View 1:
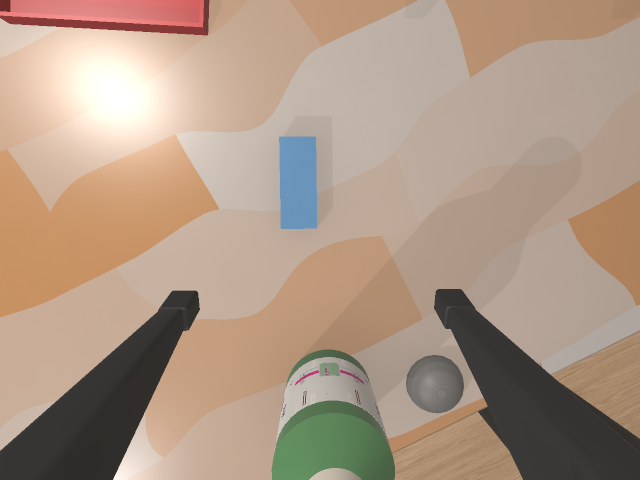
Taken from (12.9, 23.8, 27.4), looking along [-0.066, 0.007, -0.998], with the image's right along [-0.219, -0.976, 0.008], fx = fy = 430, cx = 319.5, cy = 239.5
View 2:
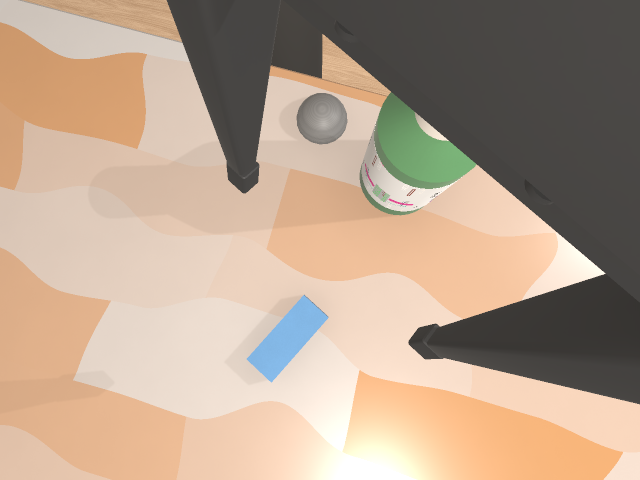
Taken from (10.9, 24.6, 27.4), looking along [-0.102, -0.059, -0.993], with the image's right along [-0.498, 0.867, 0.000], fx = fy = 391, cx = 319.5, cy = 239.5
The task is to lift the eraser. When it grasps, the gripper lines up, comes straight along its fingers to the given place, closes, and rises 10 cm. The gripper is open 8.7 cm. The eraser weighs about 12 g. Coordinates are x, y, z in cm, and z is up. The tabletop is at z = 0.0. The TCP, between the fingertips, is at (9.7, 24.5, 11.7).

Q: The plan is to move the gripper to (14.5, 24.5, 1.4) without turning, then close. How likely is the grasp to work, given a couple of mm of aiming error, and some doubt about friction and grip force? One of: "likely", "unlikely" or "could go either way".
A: could go either way
